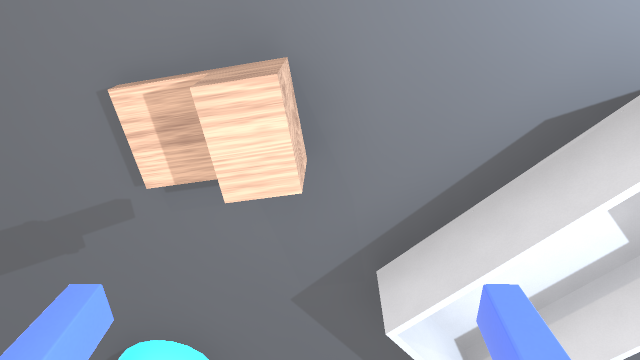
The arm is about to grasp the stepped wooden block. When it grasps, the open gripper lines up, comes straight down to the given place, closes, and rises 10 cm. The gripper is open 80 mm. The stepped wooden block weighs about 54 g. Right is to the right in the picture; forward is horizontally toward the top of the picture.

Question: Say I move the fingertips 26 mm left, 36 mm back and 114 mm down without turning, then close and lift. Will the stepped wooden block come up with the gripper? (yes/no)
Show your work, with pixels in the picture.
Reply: Open fingertips: (186, 196) and (342, 194)
Their height above the table: 11 mm
Way in: clear.
Between the pads: nothing. They close 5 mm to the side of it.
Answer: no
